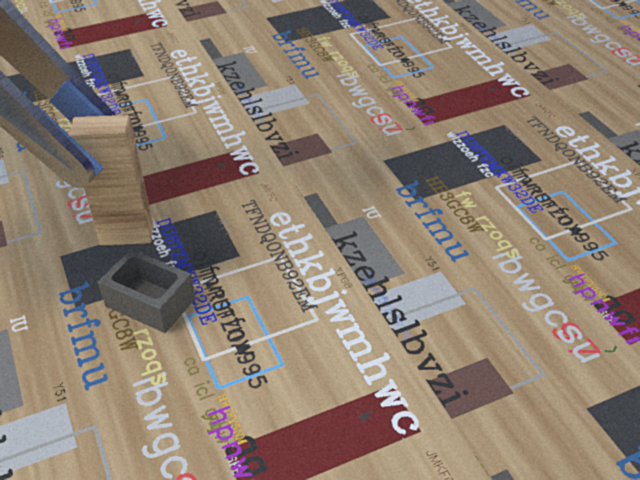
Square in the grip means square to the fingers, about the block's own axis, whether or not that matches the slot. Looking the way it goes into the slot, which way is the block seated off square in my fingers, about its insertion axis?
Counterclockwise
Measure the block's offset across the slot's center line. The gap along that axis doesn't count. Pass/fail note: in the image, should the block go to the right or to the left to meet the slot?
To the right
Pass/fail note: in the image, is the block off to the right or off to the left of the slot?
Off to the left
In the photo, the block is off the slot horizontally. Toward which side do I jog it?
The right side
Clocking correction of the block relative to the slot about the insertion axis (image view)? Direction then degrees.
CW 31.6 deg
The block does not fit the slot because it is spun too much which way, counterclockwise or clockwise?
counterclockwise
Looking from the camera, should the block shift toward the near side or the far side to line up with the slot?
Near side
